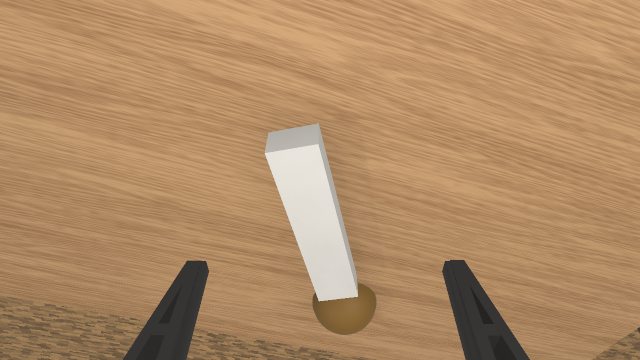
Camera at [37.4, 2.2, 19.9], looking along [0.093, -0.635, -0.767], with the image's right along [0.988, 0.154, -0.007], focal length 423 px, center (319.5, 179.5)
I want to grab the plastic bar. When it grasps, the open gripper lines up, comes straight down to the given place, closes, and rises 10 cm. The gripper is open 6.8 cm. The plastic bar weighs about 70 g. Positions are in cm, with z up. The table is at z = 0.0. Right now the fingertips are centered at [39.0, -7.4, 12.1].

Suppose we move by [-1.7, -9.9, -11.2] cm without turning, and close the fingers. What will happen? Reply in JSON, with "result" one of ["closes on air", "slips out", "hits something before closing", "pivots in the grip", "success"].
{"result": "hits something before closing"}
